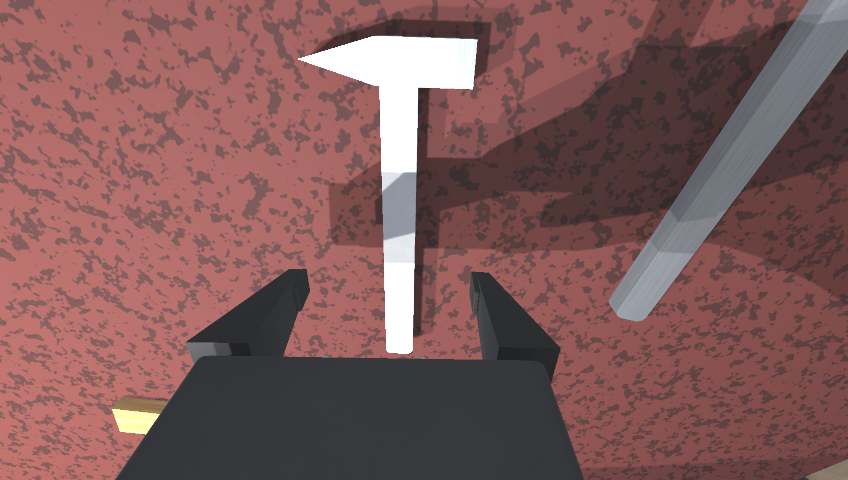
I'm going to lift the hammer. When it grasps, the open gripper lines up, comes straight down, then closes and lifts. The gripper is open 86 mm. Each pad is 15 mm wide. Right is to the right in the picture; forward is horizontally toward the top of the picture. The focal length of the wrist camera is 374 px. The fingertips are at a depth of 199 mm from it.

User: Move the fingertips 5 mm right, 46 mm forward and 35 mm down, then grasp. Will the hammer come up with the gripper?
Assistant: Yes

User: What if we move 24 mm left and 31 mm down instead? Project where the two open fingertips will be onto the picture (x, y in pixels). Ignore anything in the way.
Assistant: [282, 249] and [424, 252]
